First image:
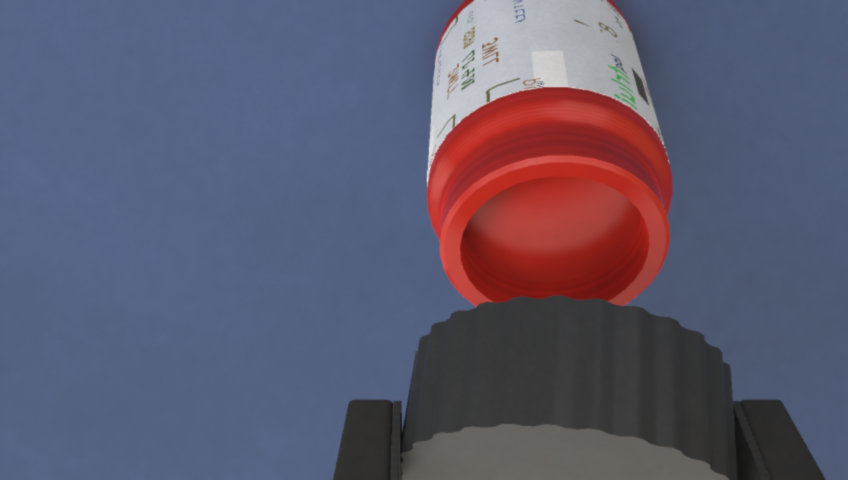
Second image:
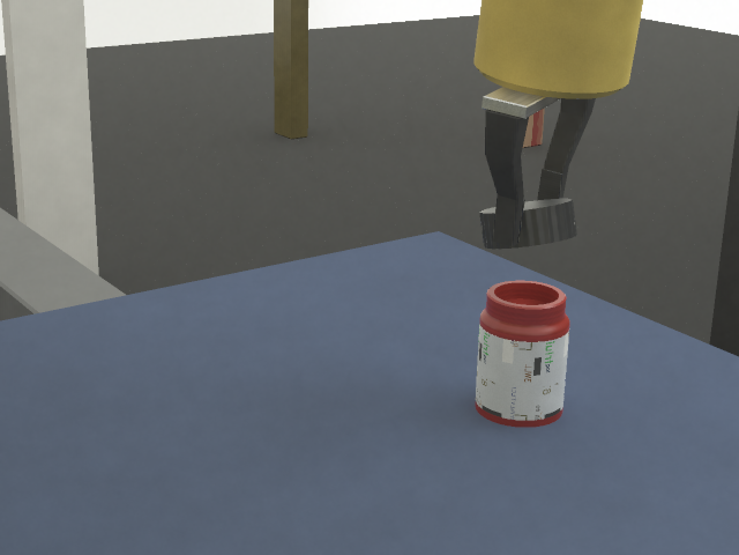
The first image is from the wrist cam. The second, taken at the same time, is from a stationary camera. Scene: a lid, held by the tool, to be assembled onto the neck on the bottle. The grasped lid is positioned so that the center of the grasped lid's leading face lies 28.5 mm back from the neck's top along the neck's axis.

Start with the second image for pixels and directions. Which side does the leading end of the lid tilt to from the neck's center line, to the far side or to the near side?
near side
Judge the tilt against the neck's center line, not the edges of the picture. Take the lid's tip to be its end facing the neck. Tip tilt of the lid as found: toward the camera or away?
As found, the tip is tilted 11° toward the camera.
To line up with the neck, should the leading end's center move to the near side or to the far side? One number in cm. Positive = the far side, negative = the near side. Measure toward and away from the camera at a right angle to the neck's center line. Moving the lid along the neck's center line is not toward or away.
0.0
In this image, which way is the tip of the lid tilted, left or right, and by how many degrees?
Right, 11 degrees
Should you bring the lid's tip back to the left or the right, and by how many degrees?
The left, 11°
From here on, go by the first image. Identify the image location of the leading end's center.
(568, 375)
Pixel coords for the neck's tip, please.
(553, 251)
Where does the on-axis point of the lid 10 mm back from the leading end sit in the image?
(564, 438)
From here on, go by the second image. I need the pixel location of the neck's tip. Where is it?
(526, 293)
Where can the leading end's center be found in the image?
(530, 240)
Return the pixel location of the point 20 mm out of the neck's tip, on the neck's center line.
(529, 256)
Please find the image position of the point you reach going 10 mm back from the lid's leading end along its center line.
(527, 221)
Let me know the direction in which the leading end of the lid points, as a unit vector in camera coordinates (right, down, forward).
[0.14, 0.98, 0.13]
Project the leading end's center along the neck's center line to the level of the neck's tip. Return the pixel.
(526, 293)
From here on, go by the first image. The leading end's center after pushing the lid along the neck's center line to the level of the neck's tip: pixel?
(554, 250)
